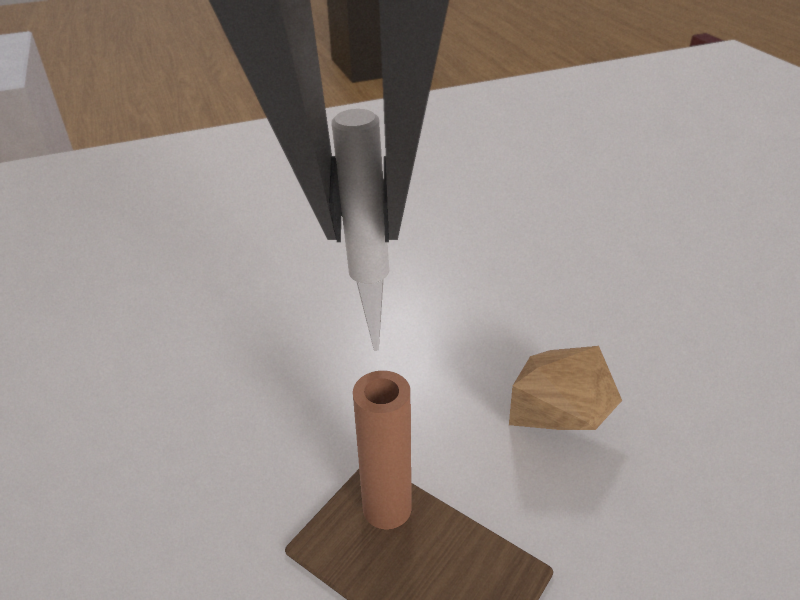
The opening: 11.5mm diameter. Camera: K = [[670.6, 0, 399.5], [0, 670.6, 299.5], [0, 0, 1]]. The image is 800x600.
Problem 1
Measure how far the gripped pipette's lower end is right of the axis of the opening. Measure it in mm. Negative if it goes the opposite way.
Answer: -1
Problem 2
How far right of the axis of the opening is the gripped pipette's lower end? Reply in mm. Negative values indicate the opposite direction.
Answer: -1
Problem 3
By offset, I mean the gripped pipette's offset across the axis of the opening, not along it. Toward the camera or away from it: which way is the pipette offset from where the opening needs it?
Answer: Away
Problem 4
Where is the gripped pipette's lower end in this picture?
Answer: (376, 349)
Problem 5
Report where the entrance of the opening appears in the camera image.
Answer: (381, 391)
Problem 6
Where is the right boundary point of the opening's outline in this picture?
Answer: (399, 390)
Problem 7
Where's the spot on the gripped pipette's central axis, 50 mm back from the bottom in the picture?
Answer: (365, 228)
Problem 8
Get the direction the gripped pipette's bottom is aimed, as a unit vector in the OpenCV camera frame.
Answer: [0.04, 0.77, 0.64]
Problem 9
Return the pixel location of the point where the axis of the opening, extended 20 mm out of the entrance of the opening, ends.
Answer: (379, 346)
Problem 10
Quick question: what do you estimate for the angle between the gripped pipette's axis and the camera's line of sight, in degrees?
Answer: 47 degrees
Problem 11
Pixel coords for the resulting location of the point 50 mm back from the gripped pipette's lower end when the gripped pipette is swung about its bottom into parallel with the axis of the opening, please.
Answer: (369, 227)
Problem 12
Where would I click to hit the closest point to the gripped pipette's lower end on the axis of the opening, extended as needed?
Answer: (381, 387)
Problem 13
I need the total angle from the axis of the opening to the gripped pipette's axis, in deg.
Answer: 2 degrees
